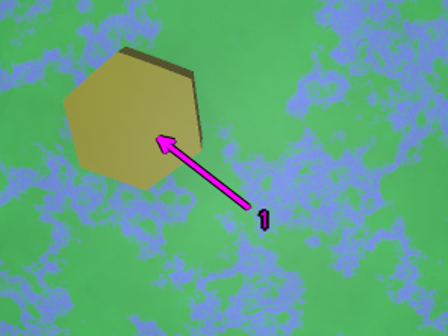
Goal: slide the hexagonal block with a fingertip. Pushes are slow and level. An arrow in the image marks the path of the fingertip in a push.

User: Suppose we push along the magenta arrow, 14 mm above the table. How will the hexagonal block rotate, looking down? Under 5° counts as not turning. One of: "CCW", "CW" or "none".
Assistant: none
